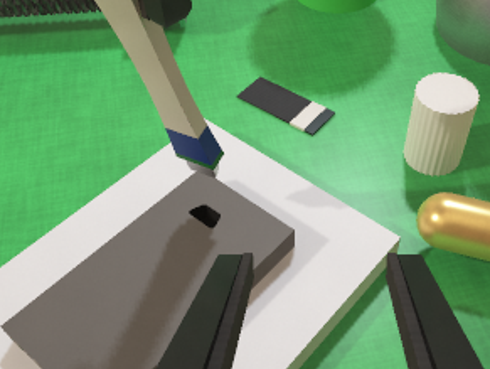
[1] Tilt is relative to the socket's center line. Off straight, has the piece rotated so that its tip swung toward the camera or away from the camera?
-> Away from the camera
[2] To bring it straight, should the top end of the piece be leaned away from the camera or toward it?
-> Lean it 7 degrees away from the camera.
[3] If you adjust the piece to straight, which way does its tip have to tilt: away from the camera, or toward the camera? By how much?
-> Toward the camera, 7 degrees
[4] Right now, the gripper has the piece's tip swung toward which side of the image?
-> Right
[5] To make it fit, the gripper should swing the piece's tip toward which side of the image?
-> Left
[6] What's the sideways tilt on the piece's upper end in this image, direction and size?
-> Left, 9°
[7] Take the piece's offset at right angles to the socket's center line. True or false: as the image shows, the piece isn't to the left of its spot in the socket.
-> True
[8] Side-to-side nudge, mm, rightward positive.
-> -2.6 mm
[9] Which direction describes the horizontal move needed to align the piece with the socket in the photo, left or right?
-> Left
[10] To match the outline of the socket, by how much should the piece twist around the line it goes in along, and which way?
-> Clockwise, 12°.
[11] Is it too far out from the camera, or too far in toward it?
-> Too far out from the camera, 6.0 mm.
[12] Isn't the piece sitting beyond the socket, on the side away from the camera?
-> Yes
